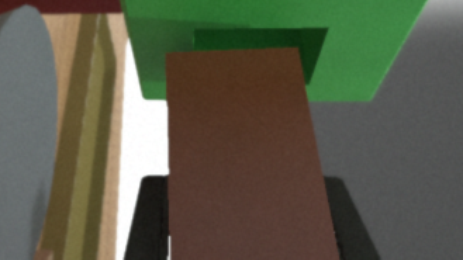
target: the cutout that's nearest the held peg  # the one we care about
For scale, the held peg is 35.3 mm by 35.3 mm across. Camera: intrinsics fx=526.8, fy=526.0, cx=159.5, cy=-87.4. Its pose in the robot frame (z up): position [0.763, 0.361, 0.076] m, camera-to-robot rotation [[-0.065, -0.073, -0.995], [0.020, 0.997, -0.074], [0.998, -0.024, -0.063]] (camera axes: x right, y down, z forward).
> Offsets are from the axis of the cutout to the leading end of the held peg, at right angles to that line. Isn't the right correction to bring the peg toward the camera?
No

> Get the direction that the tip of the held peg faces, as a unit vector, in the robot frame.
[-0.58, -0.81, -0.04]

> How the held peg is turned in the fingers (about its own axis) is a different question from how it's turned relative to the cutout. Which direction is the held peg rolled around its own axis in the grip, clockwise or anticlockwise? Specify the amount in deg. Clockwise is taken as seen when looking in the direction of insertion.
0°

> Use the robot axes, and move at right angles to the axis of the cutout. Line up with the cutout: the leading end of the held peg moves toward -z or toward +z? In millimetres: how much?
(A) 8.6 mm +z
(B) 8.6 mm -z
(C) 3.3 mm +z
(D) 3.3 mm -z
A

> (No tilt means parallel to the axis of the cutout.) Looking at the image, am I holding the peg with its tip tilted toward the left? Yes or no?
Yes

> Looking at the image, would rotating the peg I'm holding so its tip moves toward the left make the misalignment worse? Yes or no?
Yes

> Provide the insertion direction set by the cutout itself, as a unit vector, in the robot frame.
[-0.61, -0.79, 0.00]

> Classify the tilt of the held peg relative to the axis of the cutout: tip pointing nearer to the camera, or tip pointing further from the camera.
Nearer

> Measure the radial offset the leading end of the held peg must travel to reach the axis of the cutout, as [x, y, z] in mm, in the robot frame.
[-0.5, 0.4, 8.6]

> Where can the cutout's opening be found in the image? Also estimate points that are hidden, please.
x=255, y=59

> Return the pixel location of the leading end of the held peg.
x=228, y=76

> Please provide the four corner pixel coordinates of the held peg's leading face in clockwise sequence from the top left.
x=165, y=52, x=297, y=47, x=281, y=97, x=170, y=100

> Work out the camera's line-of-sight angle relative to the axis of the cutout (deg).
64

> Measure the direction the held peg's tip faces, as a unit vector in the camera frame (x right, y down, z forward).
[-0.01, -0.77, 0.64]

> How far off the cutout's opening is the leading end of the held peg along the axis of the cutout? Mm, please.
5.8 mm

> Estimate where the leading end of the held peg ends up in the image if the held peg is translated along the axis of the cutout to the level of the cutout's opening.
x=226, y=58

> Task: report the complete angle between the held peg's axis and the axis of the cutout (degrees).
3
